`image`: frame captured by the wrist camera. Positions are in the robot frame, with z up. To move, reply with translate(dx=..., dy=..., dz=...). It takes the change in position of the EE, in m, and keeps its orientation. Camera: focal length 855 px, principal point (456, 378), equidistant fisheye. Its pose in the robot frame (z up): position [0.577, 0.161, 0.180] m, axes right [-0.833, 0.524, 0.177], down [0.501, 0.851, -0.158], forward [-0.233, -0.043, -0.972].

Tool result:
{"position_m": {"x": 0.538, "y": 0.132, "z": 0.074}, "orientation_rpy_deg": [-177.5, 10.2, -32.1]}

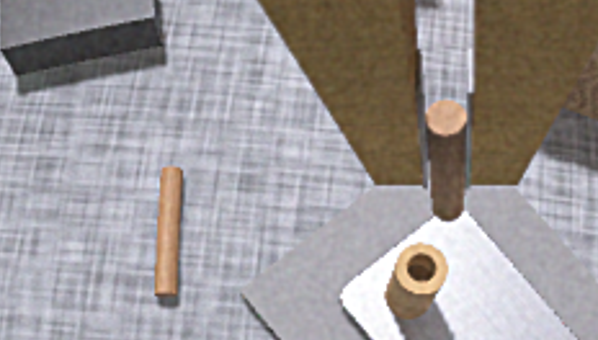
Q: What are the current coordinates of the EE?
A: {"x": 0.538, "y": 0.132, "z": 0.074}
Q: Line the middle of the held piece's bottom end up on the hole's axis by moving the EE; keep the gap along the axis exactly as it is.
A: translate(dx=0.001, dy=0.001, dz=0.000)
